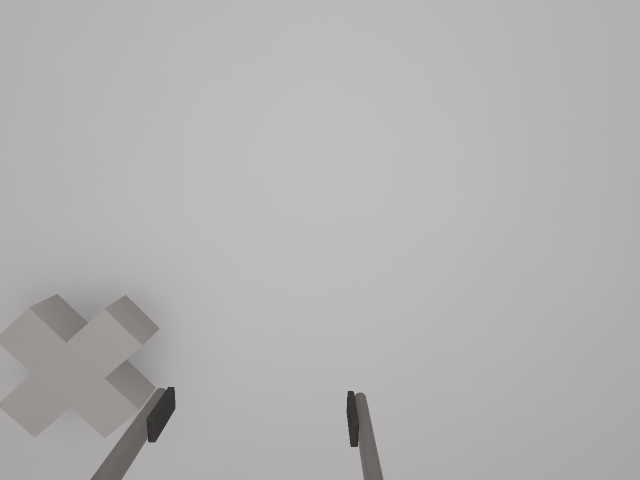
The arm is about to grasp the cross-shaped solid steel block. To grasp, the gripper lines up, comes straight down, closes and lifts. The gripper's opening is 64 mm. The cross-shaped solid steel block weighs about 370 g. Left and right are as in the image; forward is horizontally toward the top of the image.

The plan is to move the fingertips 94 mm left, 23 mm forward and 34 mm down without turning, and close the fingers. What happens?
It slips out as the fingers close.
